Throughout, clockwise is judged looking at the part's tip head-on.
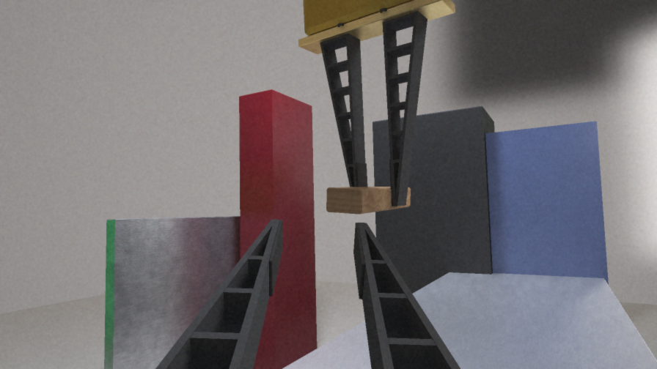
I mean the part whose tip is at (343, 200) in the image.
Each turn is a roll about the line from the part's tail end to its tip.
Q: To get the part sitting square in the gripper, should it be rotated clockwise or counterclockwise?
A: Counterclockwise
